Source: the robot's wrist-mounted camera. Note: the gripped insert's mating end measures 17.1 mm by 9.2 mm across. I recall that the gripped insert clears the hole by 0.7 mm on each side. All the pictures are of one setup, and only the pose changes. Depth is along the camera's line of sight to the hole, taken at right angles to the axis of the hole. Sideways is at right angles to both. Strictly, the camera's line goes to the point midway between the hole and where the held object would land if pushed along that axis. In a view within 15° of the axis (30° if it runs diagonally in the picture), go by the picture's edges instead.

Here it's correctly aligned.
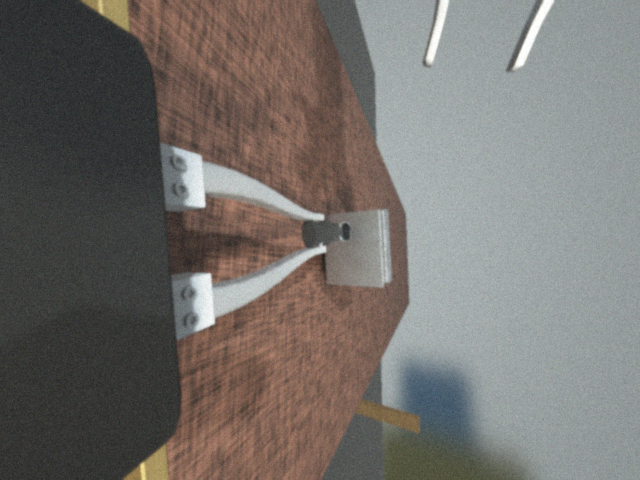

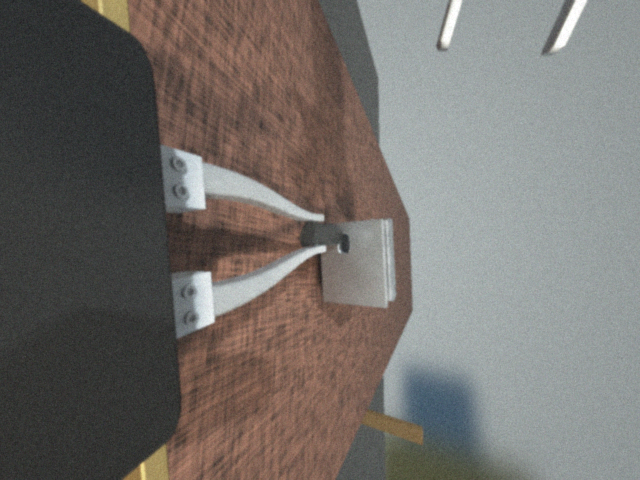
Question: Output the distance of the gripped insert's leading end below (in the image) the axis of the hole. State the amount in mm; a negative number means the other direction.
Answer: -7.4
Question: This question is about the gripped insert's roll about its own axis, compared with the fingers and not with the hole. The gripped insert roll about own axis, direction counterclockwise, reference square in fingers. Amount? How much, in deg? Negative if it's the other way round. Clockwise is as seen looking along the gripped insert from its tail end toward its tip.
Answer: -24
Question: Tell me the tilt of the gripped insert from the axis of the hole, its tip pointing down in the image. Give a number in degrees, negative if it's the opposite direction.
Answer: 3
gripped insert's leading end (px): (337, 235)
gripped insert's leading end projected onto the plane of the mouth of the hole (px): (338, 235)
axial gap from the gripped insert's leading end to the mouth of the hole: 2.0 mm

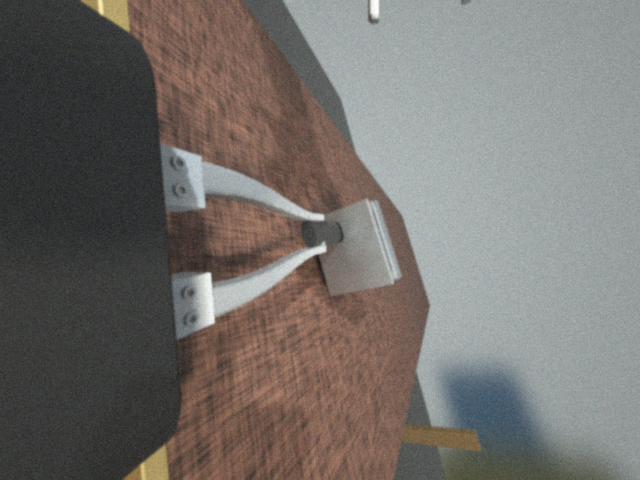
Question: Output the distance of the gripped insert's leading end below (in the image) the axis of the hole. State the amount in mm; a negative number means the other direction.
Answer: 0.0
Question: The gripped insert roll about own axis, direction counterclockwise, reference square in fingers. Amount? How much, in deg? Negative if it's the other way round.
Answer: 14
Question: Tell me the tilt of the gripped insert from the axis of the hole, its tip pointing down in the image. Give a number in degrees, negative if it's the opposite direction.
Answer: 0
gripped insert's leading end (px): (335, 232)
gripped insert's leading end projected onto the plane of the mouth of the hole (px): (335, 232)
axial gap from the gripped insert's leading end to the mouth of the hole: 0.2 mm

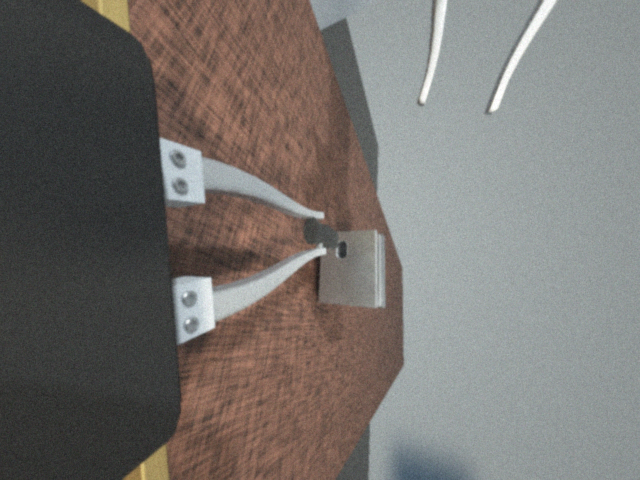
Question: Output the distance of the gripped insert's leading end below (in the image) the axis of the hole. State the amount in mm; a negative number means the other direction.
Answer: -4.3
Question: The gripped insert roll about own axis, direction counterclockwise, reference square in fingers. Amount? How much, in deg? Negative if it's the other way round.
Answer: -1
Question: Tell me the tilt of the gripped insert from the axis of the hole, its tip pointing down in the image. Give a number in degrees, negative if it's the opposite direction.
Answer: -2
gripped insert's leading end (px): (333, 240)
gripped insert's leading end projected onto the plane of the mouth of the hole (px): (344, 245)
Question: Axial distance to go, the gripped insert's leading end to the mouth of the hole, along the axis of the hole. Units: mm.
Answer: Can't tell exactly at this size: about 24 to 47 mm. A closer look would settle it.

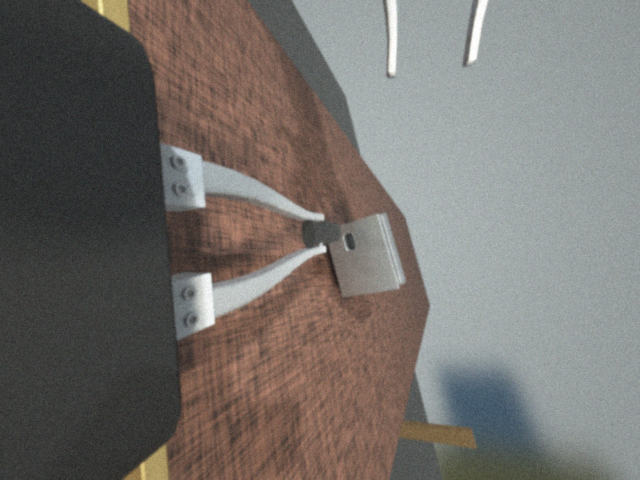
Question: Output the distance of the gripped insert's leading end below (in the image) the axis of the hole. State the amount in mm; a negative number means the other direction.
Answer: -10.6
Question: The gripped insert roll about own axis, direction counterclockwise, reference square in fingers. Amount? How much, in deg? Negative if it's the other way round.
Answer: 0
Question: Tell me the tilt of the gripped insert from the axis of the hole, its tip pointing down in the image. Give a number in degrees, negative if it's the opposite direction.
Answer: 0
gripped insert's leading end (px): (336, 232)
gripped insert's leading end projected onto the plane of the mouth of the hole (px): (347, 231)
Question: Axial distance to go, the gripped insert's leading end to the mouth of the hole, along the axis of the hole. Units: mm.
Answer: Can't tell exactly at this size: about 24 to 47 mm. A closer look would settle it.

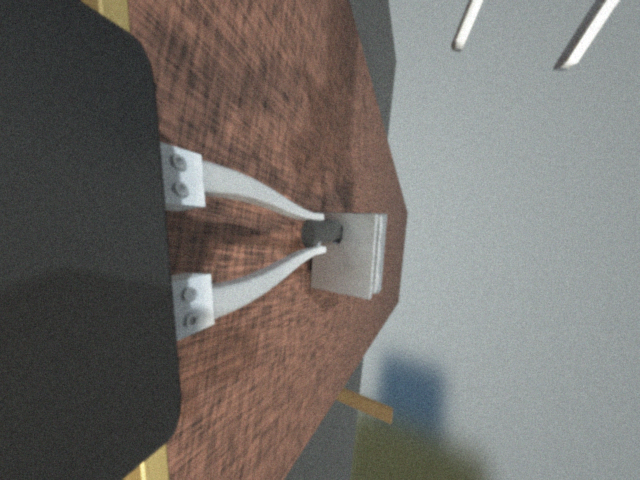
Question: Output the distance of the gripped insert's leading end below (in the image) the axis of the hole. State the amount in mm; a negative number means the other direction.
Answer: -3.3
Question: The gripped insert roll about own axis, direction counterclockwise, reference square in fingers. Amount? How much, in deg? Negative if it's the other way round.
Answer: -11
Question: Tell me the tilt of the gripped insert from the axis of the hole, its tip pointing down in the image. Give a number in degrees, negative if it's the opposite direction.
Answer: -2
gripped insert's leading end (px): (336, 229)
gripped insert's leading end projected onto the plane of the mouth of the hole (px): (337, 229)
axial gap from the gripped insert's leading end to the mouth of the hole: 2.1 mm

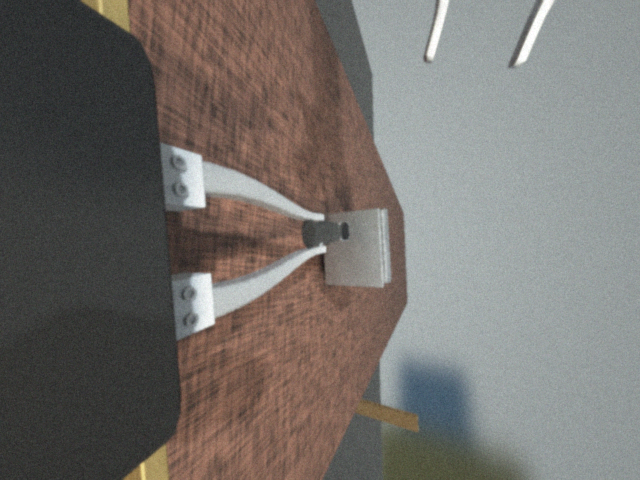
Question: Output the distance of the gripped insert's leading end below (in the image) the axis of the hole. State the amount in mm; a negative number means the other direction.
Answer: 0.3
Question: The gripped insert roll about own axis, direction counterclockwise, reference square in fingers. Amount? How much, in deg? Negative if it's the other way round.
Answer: 0
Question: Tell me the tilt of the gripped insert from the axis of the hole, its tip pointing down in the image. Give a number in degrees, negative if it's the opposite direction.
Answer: 0
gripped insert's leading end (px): (335, 232)
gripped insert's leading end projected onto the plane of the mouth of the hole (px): (344, 231)
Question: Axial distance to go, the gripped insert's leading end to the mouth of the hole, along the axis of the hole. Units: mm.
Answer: Can't tell exactly at this size: about 16 to 38 mm. A closer look would settle it.

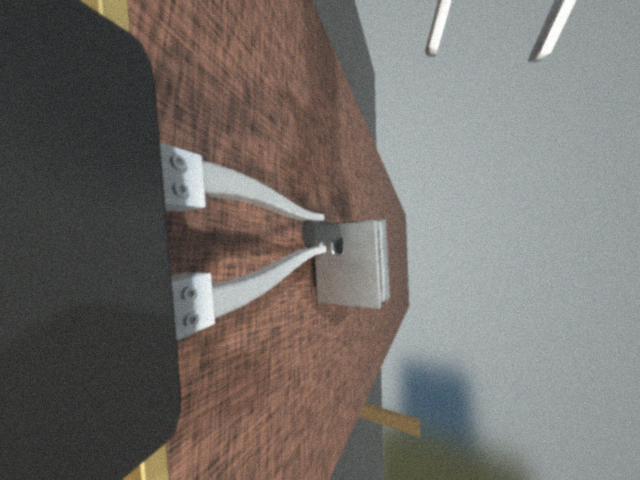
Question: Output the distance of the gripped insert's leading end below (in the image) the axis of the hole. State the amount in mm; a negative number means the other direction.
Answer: -11.6
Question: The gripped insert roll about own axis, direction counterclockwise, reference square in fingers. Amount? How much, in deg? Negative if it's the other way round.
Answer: 0
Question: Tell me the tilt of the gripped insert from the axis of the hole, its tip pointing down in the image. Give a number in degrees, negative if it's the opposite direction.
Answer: 0
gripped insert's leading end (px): (335, 232)
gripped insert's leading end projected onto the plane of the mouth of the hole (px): (335, 232)
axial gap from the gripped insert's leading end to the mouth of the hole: 0.2 mm
